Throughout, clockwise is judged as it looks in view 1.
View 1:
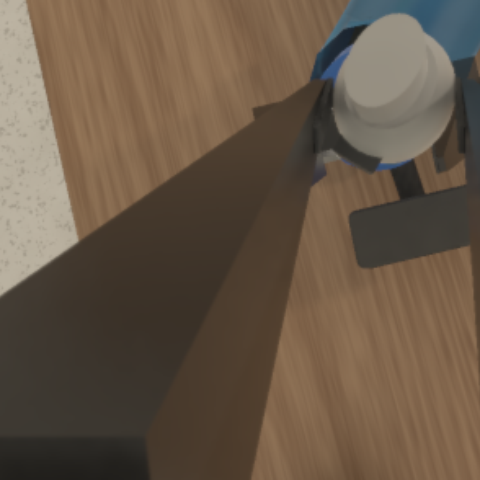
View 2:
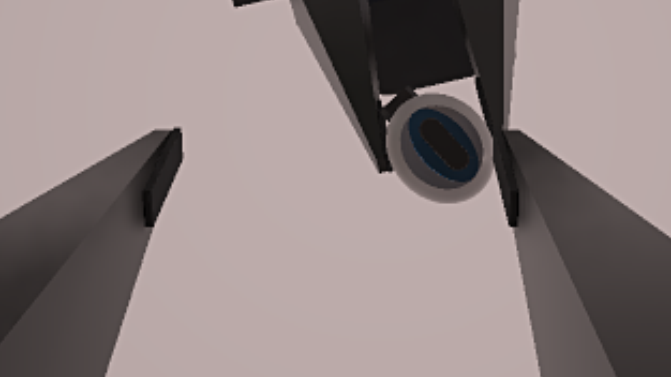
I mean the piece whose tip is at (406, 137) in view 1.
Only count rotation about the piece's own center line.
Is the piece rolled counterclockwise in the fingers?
no
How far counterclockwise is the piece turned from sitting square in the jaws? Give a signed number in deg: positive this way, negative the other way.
-29.7
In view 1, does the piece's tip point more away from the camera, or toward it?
away
